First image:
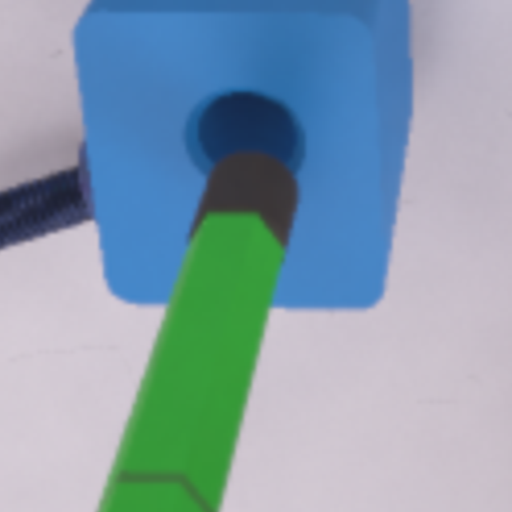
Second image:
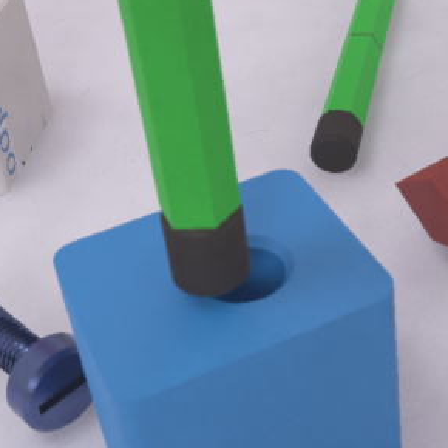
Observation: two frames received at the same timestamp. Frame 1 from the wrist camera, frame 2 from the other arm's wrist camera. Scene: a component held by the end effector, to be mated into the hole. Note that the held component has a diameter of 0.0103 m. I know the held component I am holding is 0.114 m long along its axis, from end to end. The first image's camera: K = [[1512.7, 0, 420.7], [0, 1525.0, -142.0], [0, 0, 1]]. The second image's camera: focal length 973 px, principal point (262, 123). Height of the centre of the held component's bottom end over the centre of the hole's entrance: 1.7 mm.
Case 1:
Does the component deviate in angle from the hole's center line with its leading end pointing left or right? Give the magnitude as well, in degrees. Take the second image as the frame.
0°

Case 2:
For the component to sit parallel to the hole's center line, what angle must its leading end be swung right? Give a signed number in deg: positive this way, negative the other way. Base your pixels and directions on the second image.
0

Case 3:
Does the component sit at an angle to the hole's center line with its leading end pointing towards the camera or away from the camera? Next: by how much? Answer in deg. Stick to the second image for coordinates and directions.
0°

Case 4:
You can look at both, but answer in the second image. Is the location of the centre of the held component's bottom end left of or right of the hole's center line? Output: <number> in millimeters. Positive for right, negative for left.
-4

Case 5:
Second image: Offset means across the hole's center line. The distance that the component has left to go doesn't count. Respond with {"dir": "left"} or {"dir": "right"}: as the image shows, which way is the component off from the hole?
{"dir": "left"}

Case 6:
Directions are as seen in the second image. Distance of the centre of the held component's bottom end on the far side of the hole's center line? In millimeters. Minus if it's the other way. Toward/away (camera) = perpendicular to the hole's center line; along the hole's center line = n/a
-2

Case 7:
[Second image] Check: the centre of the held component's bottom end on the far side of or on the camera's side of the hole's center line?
camera's side
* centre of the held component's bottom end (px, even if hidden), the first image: (254, 186)
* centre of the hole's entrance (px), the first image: (245, 141)
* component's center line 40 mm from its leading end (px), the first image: (173, 458)
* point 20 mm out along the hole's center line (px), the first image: (207, 254)
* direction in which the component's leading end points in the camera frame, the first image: [0.07, -0.38, 0.92]
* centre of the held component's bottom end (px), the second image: (212, 274)
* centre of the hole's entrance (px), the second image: (243, 267)
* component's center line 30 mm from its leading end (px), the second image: (177, 75)
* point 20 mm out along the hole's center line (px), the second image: (224, 142)
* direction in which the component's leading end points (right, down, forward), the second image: [0.10, 0.83, 0.54]
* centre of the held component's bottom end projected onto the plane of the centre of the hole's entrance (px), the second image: (213, 284)
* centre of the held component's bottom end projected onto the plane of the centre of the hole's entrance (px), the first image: (257, 177)

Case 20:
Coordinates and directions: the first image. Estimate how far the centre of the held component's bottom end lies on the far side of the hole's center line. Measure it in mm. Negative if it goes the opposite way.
4

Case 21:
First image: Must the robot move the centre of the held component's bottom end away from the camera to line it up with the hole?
no

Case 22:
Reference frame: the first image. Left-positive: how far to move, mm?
3 mm

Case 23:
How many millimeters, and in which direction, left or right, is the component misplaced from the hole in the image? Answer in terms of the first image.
3 mm, right

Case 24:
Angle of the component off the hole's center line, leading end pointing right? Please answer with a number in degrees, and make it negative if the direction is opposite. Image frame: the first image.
0
